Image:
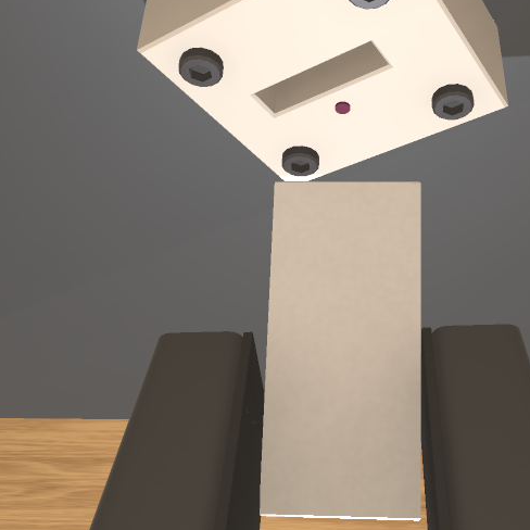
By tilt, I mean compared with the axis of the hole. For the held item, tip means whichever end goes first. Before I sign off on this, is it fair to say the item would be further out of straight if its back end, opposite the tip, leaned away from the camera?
Yes
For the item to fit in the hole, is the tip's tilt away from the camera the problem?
No
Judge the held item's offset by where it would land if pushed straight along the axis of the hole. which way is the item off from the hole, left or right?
right
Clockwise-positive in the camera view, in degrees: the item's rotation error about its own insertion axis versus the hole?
28°
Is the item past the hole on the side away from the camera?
No
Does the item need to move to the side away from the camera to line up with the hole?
Yes
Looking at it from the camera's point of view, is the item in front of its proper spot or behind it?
front
